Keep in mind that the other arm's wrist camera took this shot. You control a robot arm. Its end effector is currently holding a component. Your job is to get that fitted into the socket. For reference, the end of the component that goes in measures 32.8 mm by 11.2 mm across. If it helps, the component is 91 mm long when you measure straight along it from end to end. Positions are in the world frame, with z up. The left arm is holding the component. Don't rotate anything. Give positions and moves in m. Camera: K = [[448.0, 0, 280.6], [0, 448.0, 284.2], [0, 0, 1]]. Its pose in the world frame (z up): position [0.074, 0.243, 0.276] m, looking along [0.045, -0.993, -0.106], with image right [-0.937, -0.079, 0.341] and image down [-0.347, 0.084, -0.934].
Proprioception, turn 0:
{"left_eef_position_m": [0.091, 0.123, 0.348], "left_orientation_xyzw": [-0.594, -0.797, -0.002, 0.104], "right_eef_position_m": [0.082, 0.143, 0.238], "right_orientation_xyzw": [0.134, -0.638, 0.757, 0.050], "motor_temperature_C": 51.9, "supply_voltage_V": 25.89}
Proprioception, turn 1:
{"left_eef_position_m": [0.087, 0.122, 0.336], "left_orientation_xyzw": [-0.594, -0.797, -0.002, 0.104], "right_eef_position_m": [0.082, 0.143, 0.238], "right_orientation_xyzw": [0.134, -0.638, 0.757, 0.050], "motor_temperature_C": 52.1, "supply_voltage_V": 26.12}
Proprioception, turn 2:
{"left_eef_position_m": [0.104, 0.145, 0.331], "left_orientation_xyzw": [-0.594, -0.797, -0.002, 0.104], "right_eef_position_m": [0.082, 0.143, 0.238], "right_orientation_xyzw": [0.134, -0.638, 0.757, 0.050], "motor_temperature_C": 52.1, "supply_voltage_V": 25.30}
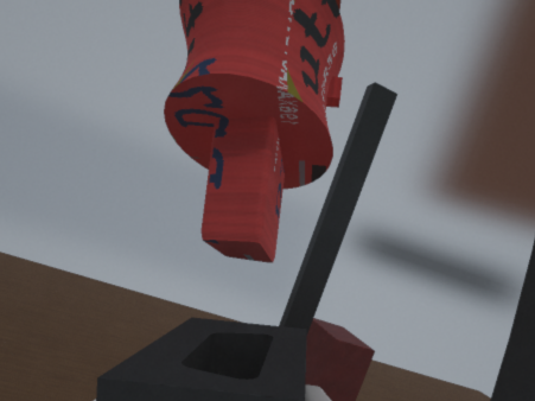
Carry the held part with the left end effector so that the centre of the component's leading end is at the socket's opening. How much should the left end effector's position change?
[-0.005, 0.000, -0.019]
